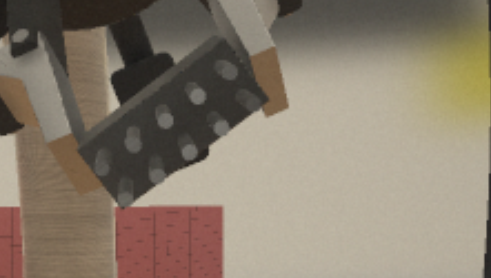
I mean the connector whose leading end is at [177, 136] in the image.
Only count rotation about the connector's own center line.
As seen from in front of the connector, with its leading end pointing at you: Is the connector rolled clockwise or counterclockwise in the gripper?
Counterclockwise
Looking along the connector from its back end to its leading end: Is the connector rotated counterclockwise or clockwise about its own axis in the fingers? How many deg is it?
Clockwise, 14 deg
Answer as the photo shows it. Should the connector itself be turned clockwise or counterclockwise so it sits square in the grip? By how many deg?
Clockwise, 14 deg
